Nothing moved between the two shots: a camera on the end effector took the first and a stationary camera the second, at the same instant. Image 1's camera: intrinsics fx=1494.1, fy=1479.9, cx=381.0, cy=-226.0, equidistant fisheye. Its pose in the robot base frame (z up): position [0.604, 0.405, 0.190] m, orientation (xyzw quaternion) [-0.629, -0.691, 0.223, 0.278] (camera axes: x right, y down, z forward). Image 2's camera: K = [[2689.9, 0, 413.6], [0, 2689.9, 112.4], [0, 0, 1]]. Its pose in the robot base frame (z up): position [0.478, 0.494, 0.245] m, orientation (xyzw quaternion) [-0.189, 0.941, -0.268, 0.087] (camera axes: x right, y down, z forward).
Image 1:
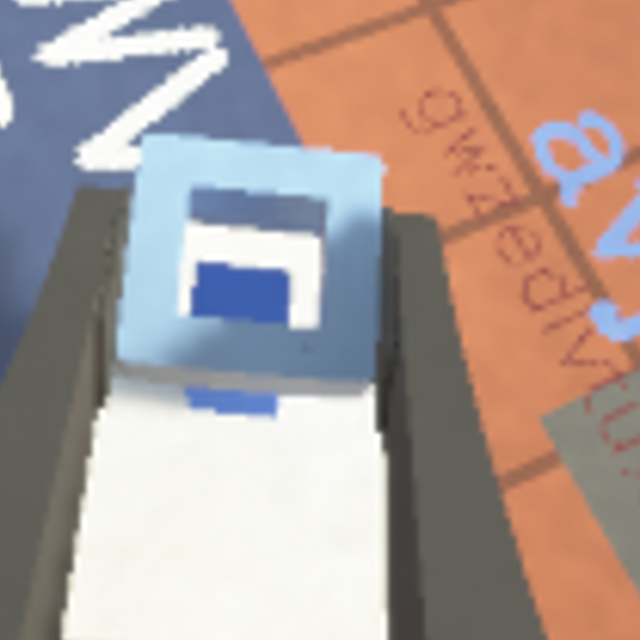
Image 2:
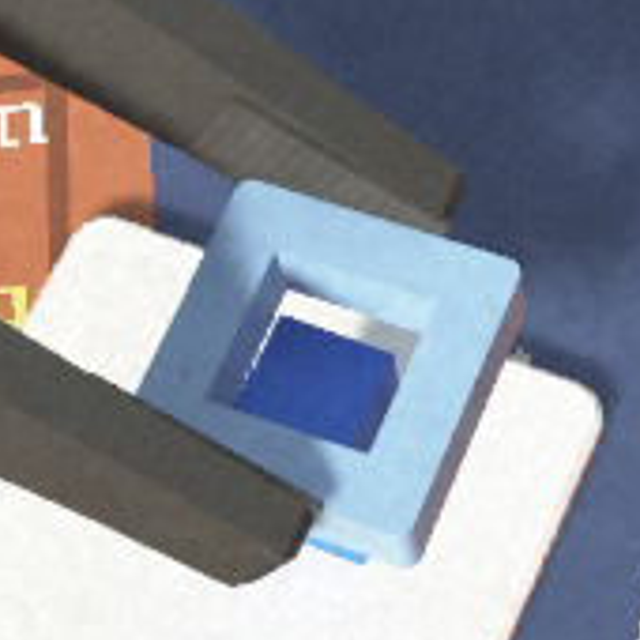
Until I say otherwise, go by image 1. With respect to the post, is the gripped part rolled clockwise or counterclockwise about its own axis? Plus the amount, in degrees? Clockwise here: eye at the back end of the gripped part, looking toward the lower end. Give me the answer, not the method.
1° counterclockwise
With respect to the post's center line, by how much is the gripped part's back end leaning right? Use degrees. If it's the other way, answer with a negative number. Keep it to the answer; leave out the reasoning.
2
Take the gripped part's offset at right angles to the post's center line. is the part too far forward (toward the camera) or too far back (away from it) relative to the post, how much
too far back, 2.8 mm
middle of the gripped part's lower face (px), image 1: [250, 278]
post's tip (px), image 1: [239, 310]
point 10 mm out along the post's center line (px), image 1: [241, 278]
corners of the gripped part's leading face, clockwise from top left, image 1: [142, 159], [375, 181], [366, 402], [116, 379]
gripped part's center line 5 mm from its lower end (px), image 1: [252, 263]
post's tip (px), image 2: [310, 385]
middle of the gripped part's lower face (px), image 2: [332, 388]
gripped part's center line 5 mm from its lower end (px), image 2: [324, 363]
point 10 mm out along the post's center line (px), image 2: [299, 333]
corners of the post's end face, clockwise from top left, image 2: [280, 312], [394, 354], [341, 460], [226, 417]
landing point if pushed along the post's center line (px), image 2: [335, 403]
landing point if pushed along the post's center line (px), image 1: [249, 288]
